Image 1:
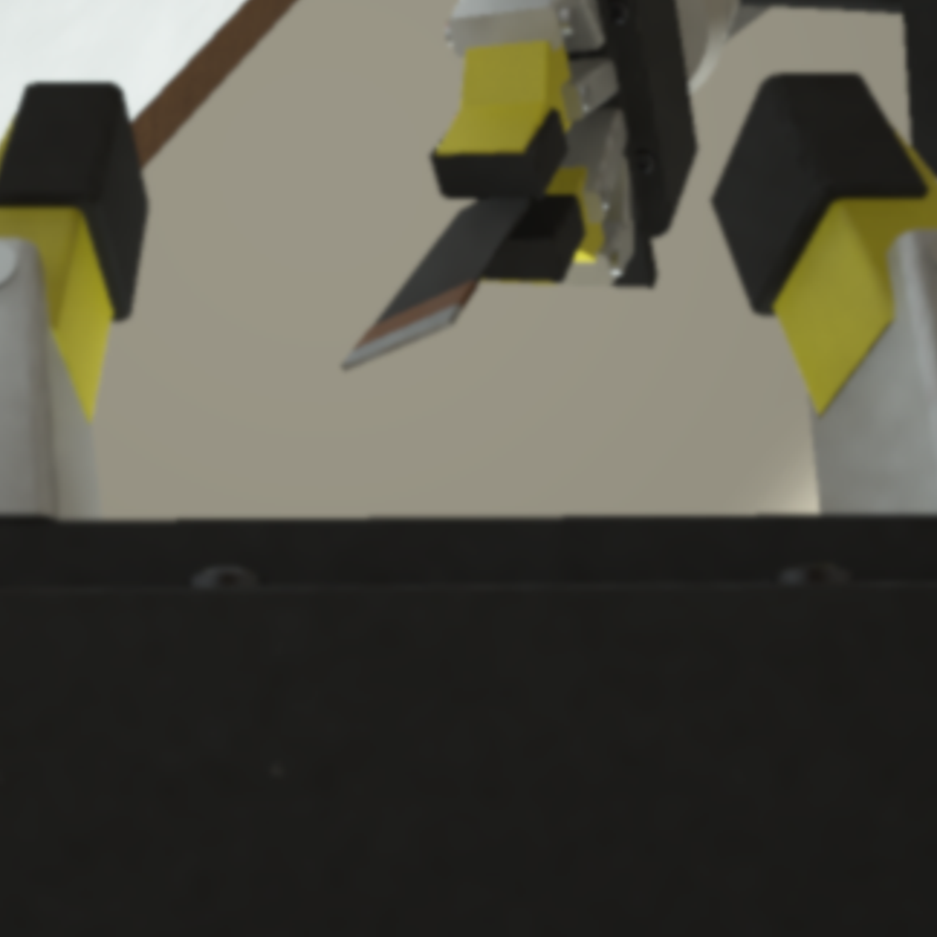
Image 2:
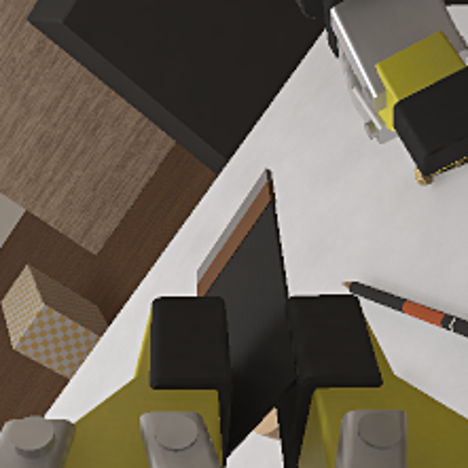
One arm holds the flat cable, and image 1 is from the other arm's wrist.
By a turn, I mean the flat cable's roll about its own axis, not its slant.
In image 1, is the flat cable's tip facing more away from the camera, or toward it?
Toward
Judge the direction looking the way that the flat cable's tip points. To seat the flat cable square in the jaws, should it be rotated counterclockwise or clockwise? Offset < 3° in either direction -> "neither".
Counterclockwise
